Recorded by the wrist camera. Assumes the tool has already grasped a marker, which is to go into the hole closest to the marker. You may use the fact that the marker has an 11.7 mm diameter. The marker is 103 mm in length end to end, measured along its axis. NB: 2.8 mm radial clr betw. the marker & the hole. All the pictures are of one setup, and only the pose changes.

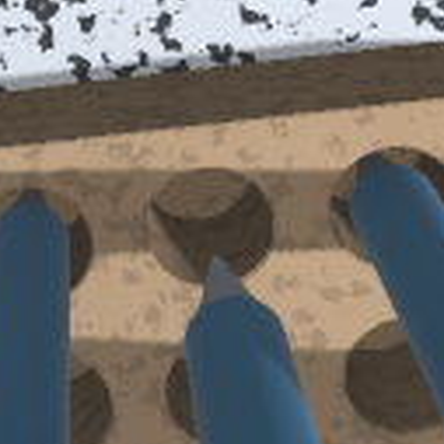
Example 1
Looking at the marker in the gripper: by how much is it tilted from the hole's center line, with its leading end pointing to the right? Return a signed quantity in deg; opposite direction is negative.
0.0
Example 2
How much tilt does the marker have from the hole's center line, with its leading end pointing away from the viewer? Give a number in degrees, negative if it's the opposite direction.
0.0
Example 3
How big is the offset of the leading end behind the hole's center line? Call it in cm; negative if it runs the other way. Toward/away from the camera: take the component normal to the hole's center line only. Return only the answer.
0.00
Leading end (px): (216, 259)

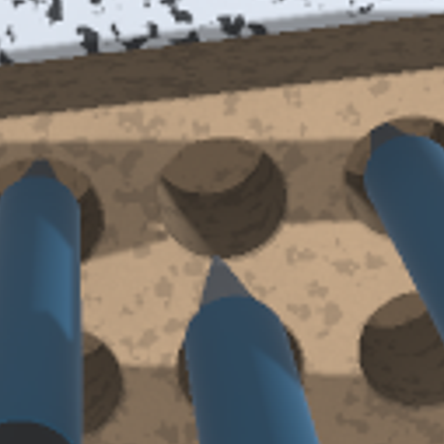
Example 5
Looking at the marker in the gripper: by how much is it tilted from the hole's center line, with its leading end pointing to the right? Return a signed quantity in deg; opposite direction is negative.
0.0
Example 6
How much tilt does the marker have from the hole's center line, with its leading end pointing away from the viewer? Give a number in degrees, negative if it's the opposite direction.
0.0
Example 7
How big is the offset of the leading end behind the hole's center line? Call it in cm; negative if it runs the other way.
0.44
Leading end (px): (216, 259)

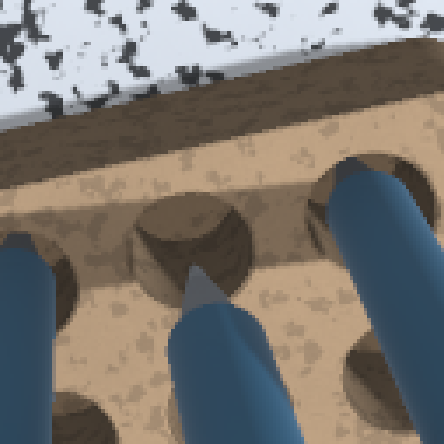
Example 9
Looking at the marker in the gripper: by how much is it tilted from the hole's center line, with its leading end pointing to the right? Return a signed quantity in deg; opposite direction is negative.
-2.0
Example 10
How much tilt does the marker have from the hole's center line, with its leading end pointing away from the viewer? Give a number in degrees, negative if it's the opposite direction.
0.6
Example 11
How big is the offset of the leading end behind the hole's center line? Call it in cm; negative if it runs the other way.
-0.26
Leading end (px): (194, 268)

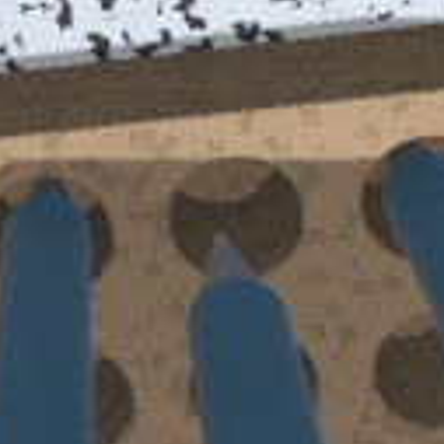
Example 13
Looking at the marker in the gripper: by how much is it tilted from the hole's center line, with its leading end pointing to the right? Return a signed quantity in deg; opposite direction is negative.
-0.1
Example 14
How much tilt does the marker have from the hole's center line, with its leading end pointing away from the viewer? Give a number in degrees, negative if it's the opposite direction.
0.1
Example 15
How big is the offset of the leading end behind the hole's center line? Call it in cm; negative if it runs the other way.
0.04
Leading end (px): (219, 235)

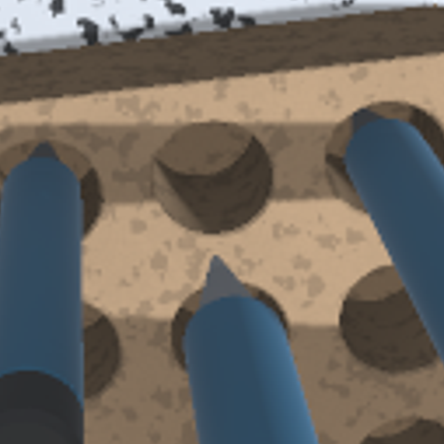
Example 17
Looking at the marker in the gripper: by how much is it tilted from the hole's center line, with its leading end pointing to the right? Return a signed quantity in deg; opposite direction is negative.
-0.1
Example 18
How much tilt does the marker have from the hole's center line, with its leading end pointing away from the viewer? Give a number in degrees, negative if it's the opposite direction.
0.0
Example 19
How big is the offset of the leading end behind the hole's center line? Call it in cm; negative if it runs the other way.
0.18
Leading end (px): (215, 259)
